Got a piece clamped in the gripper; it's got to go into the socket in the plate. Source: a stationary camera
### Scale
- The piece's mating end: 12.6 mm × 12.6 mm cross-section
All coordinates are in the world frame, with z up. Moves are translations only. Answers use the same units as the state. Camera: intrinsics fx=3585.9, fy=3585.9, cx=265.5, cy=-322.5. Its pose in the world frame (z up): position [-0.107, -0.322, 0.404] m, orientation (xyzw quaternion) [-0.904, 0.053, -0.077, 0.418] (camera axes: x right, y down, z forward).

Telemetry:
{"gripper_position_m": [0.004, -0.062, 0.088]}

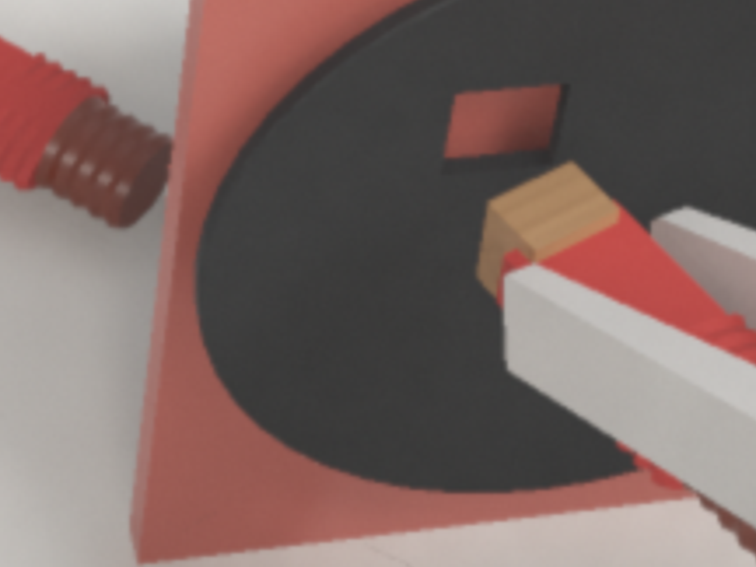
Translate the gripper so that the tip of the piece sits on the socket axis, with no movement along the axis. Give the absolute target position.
[0.006, -0.062, 0.087]
